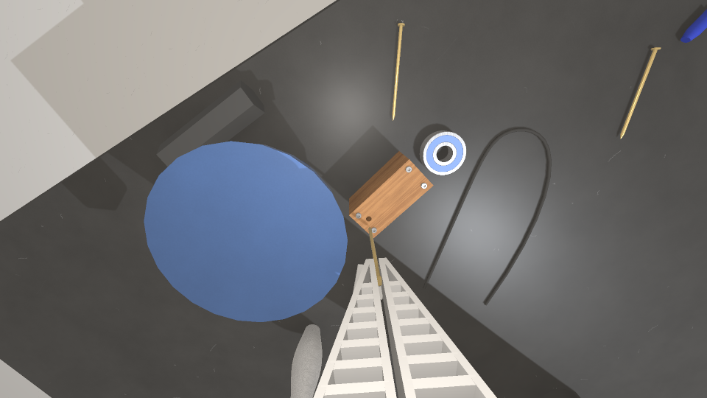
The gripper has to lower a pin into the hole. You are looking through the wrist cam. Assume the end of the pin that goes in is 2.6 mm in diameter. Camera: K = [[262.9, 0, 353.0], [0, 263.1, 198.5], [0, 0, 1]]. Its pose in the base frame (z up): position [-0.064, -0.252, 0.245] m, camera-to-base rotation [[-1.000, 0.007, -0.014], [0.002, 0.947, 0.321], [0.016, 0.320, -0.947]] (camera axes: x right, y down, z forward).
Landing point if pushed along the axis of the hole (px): (369, 226)
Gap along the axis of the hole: 1 mm
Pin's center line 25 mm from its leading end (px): (372, 241)
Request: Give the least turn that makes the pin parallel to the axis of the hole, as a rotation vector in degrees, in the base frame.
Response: [0, 0, 0]
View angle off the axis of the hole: 23°
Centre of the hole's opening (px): (368, 218)
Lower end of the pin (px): (369, 226)
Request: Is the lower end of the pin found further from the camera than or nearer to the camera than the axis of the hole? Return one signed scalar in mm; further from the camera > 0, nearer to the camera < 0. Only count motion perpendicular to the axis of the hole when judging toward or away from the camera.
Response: +7
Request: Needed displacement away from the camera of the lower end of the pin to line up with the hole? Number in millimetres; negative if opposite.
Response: -7
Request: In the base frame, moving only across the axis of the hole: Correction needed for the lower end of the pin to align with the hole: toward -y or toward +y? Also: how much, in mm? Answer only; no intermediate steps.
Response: 7 mm -y
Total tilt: 0°
